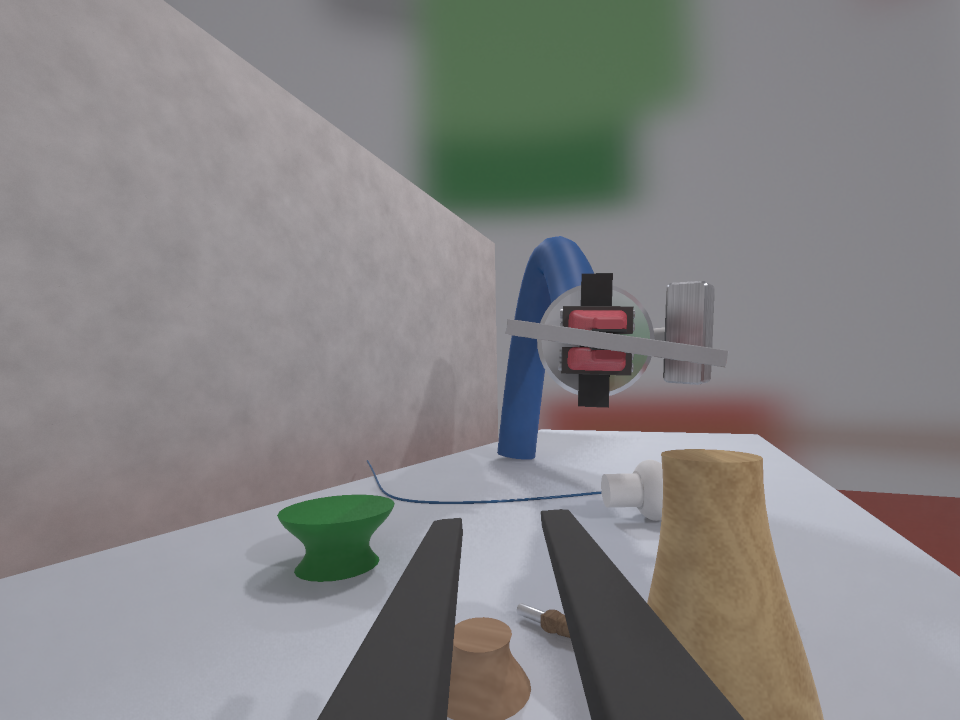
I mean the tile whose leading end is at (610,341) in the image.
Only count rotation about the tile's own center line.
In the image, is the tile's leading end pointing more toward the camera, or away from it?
Toward
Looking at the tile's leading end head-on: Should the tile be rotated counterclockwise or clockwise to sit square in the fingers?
Counterclockwise
